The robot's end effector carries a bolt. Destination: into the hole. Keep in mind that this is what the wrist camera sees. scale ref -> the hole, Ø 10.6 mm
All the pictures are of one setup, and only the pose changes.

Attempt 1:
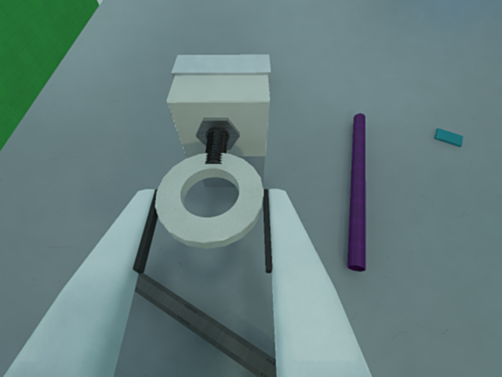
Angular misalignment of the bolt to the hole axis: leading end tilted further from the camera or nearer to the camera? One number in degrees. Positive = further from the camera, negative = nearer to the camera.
0
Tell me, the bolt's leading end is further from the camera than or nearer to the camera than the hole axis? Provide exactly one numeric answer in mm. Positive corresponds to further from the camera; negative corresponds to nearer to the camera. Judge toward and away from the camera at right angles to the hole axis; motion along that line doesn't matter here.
-0.1
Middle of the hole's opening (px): (217, 136)

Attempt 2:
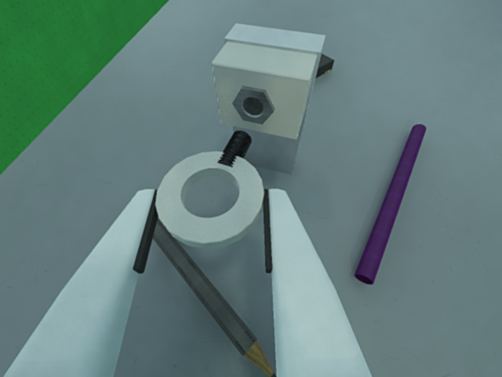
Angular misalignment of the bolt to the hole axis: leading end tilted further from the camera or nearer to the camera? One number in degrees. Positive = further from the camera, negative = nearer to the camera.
-1
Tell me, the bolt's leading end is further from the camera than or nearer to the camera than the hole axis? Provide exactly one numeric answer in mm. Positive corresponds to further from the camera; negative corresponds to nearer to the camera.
4.9
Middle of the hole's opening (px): (252, 107)

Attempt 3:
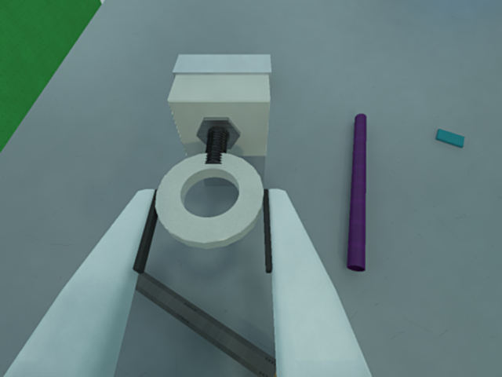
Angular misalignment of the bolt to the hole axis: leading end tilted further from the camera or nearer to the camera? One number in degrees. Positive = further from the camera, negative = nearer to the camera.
0
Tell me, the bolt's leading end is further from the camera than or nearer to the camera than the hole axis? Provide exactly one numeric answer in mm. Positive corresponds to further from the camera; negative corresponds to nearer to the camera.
-0.2
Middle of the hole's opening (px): (218, 135)

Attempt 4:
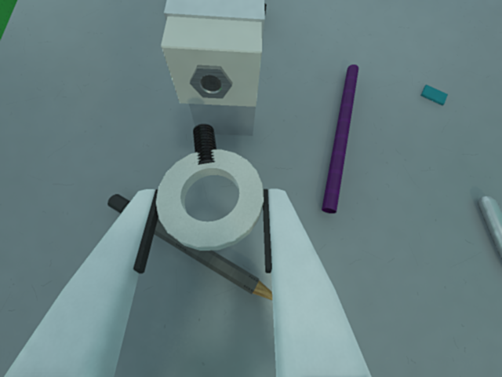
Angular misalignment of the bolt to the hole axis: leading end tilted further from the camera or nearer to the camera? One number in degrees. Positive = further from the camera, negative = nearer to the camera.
6
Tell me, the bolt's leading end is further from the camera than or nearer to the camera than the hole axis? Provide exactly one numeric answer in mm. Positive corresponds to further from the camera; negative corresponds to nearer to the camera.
0.8
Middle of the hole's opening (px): (210, 84)
